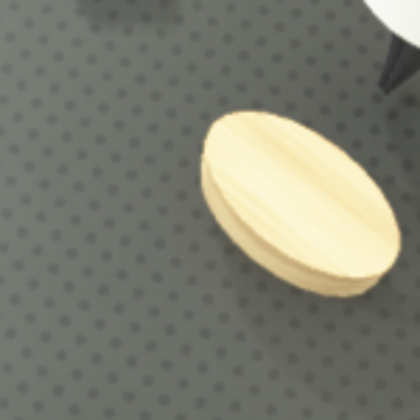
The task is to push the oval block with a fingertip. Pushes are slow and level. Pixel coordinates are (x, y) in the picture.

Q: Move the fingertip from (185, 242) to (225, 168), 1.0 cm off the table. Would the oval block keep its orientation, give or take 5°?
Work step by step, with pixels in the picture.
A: In the picture, it goes mostly up.
The center of mass is at (295, 205). Projected to the push's height, it's at (294, 209).
The push's line passes left of the center of mass.
Pushing up, left of the center of mass, turns it clockwise.
Answer: No.
